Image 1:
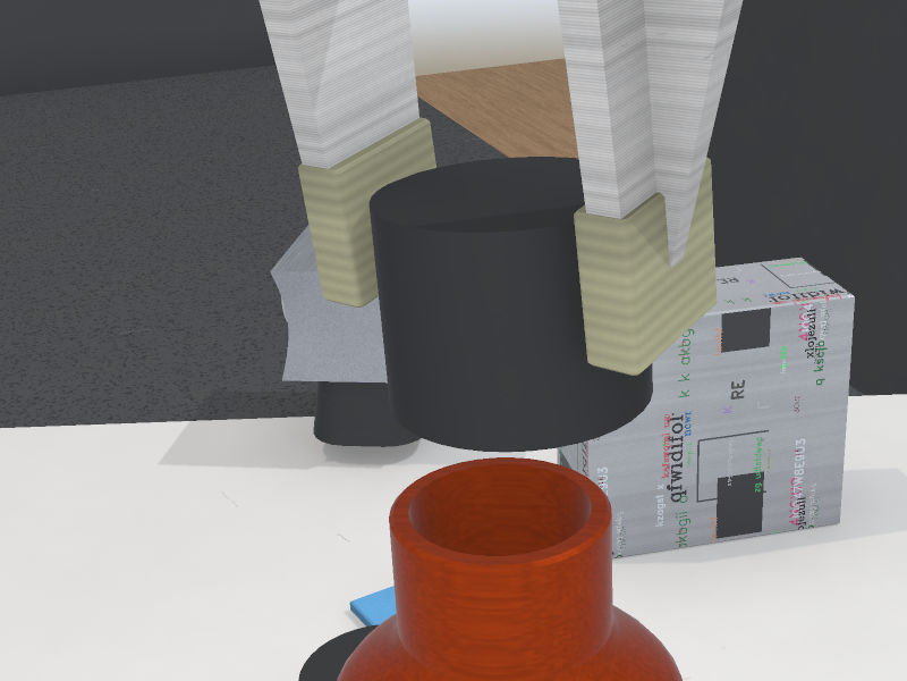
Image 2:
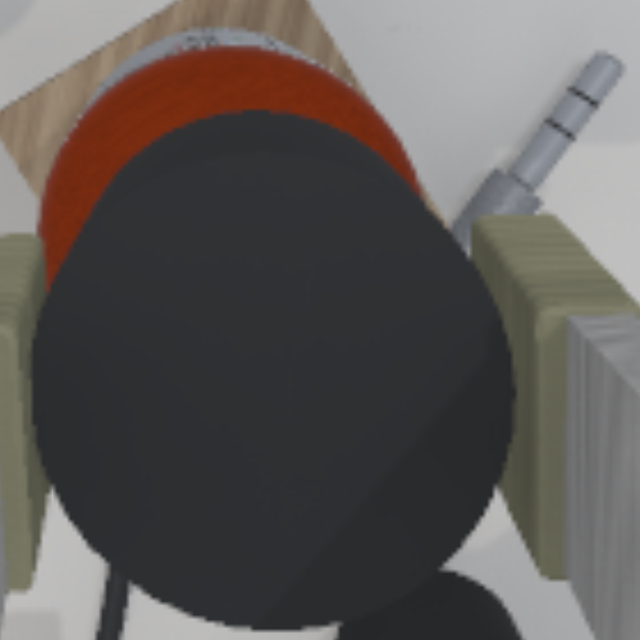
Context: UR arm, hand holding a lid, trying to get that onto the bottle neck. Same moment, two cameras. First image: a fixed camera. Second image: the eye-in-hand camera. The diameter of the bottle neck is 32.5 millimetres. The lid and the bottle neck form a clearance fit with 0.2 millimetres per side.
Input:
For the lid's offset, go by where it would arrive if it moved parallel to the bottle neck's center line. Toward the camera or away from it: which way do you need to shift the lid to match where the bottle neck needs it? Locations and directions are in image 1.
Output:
Toward
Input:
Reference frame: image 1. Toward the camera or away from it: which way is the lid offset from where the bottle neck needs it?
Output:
Away
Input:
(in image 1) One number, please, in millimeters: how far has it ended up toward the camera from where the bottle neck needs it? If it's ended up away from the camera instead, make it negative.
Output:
-4 mm
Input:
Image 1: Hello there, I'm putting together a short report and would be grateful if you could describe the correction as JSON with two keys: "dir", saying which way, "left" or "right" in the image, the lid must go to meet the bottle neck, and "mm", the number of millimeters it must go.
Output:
{"dir": "left", "mm": 4}
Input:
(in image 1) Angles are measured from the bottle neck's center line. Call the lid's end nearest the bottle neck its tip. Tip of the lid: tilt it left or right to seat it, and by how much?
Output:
Left by 2°
